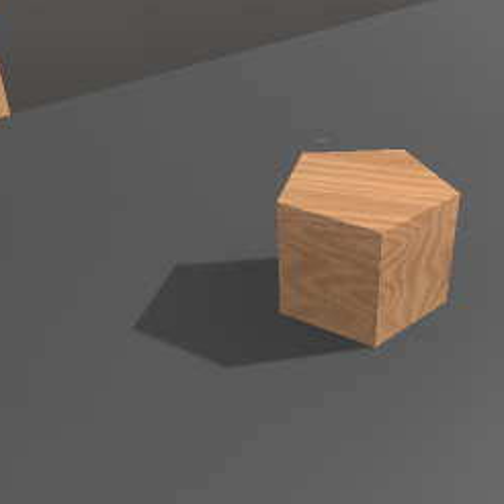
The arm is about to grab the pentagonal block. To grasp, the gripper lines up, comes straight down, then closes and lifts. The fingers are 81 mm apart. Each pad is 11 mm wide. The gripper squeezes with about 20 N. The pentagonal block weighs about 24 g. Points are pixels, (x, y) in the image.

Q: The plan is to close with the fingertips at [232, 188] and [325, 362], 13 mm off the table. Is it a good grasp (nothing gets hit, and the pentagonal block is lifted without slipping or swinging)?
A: No.
